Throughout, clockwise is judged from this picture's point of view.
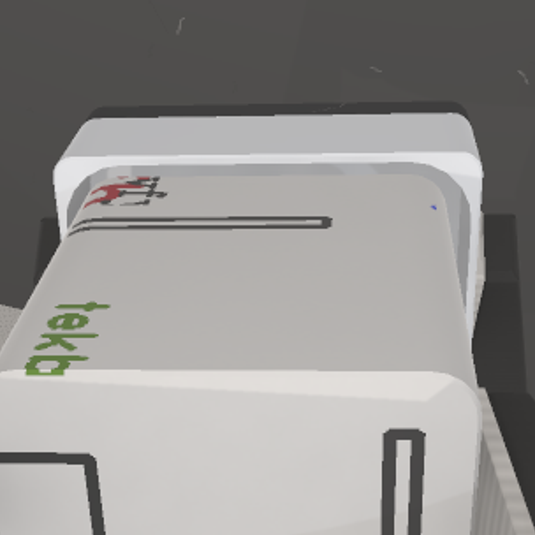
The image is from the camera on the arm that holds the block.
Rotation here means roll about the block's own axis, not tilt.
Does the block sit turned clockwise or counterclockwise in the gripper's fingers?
Counterclockwise
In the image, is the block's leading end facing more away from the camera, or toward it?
Away
